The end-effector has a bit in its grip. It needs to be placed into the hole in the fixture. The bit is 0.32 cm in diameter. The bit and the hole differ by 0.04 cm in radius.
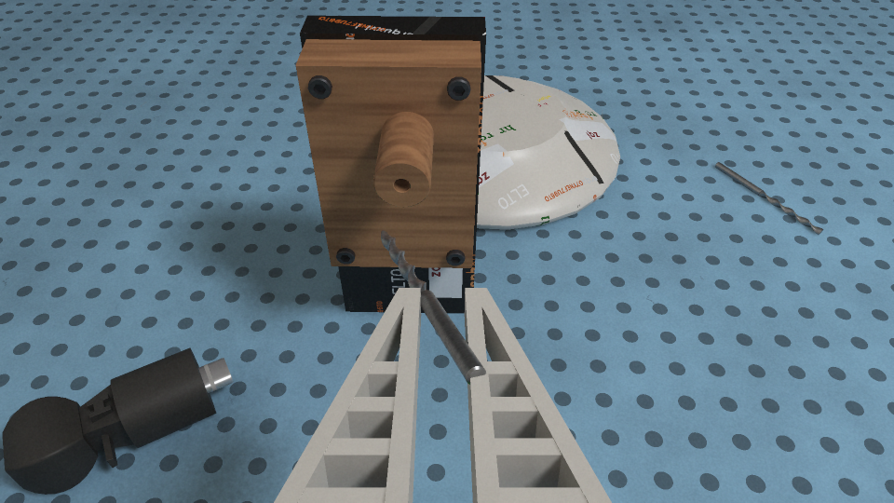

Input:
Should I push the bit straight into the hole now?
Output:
No. Swing the bit's rear end 16° left and 24° farther from the camera, pivoting on its leading end. Shift the bit 0.23 cm right and 0.18 cm closer to the camera. Then slide it straight in.
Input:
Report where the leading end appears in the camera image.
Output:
(385, 235)
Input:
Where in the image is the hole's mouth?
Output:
(401, 185)
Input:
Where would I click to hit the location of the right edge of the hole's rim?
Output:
(409, 186)
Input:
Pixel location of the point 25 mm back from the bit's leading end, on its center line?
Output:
(415, 281)
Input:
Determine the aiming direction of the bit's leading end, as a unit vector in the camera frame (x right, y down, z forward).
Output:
[-0.30, -0.36, 0.88]
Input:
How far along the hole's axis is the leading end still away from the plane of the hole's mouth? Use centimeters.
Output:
1.65 cm
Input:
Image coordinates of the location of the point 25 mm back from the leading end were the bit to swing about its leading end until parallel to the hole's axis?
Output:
(374, 321)
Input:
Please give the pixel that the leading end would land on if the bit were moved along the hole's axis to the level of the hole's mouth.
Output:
(391, 190)
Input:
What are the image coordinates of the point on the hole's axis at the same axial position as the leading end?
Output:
(396, 231)
